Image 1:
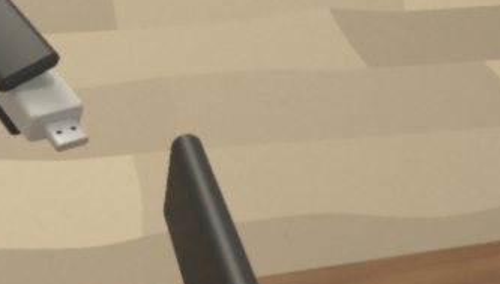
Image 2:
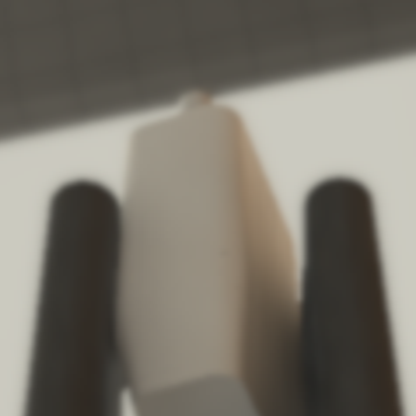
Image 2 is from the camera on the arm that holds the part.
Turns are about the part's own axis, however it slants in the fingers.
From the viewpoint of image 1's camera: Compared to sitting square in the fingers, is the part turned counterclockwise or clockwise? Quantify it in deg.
clockwise, 20 deg
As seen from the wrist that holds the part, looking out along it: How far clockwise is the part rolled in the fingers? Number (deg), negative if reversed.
-20
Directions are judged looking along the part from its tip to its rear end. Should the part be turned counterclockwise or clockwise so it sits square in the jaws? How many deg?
counterclockwise, 20 deg
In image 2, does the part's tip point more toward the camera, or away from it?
away
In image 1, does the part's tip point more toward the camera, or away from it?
toward
